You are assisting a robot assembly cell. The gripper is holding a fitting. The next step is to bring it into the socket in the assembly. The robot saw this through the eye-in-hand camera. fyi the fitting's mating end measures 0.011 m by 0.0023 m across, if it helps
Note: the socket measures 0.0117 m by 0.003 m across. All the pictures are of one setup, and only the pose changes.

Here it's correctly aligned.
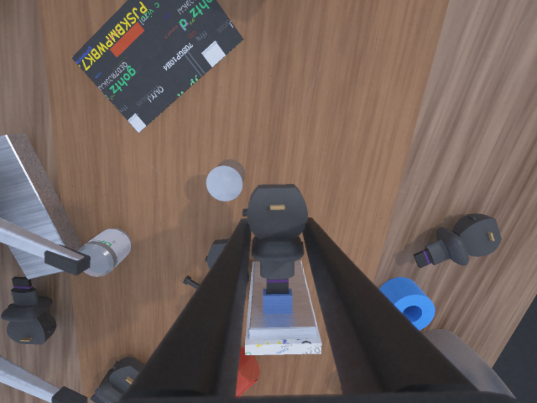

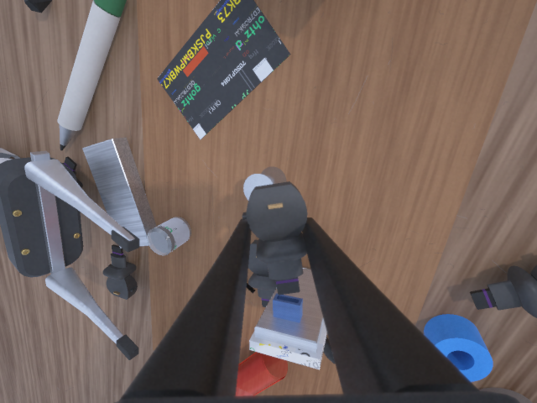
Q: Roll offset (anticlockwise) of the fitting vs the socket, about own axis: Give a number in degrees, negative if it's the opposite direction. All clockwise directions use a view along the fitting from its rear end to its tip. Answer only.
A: 20.1
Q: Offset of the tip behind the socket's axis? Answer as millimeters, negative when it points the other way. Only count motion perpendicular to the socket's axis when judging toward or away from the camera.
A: -5
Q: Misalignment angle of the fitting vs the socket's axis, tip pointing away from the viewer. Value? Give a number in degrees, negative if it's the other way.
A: -1.9
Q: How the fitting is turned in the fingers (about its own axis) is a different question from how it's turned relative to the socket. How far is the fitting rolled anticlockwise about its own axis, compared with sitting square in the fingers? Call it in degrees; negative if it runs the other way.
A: -0.2
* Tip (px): [288, 292]
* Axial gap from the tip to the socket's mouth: 8 mm

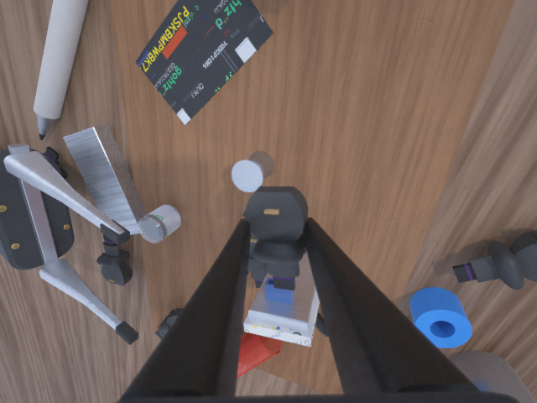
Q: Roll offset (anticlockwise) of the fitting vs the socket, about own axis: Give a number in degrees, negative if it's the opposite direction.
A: -0.3
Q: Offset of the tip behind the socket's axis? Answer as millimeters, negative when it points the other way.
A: -7
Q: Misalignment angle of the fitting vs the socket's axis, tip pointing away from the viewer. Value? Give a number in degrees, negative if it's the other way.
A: 1.1
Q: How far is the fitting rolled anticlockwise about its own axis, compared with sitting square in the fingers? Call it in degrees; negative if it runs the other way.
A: -18.2
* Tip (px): [284, 287]
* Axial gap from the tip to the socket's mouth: 2 mm

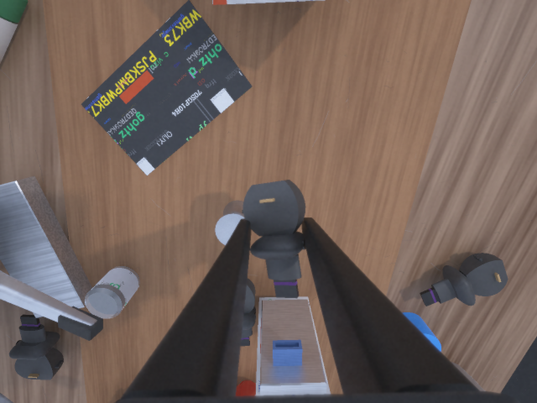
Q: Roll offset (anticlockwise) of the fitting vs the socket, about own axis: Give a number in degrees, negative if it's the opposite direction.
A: -22.7
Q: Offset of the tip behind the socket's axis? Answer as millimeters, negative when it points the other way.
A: 0
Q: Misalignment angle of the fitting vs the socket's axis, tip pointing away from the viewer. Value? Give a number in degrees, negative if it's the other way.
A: -12.7
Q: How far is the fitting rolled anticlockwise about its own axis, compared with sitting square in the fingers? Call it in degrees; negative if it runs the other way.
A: -23.6
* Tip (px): [287, 296]
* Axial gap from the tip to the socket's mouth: 29 mm

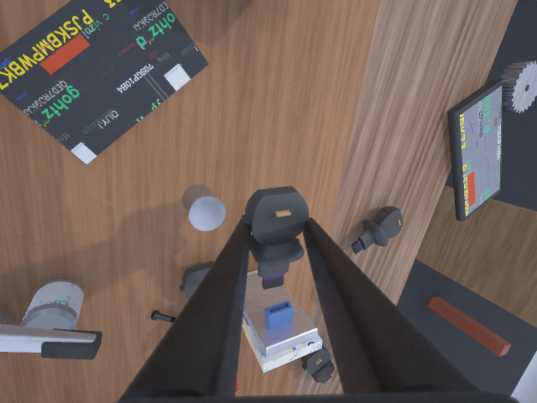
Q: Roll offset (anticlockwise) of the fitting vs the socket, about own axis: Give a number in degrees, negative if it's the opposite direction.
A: -5.2
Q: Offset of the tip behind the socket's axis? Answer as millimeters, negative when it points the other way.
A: -4
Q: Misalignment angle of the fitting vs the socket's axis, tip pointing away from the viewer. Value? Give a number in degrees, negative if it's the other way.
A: 6.1
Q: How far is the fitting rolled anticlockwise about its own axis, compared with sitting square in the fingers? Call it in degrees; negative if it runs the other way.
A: 18.7
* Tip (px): [272, 286]
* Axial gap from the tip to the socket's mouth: 17 mm

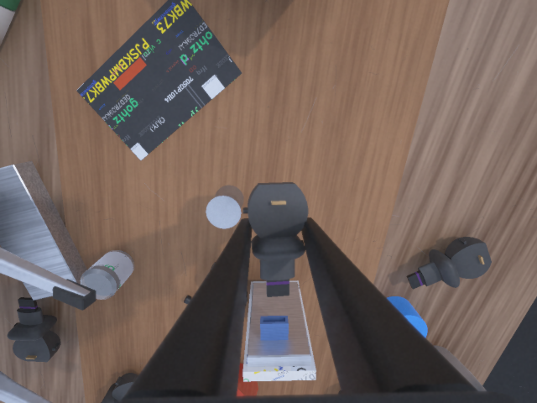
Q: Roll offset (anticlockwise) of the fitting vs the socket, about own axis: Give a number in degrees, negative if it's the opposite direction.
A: 5.3
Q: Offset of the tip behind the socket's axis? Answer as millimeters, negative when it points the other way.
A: -5
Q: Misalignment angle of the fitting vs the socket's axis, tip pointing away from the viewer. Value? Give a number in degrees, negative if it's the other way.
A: -7.3
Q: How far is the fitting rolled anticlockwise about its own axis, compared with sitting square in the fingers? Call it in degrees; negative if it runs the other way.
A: 5.3
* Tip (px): [277, 295]
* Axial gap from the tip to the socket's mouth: 19 mm

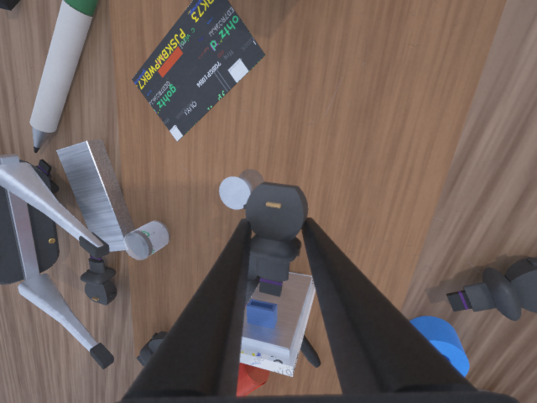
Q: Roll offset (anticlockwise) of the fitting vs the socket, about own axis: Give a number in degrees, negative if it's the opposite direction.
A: 0.2
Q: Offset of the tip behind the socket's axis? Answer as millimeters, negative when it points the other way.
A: -2
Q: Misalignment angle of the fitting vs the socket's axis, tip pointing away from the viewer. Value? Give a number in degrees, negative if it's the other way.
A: -3.1
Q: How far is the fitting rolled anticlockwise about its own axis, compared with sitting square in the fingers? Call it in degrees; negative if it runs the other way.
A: -18.3
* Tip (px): [270, 293]
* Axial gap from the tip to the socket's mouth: 8 mm

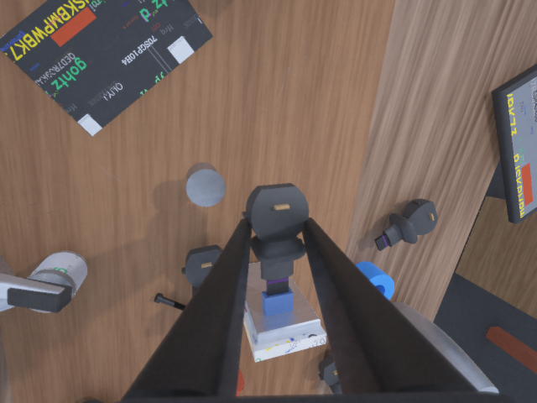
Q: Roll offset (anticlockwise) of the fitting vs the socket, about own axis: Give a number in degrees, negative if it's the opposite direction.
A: 0.0
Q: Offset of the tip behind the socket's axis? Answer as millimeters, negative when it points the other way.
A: 0
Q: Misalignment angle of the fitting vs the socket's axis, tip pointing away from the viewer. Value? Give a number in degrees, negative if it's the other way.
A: 0.0
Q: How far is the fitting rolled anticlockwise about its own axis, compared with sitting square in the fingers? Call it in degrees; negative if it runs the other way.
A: 16.0
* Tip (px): [277, 291]
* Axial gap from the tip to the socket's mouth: 0 mm
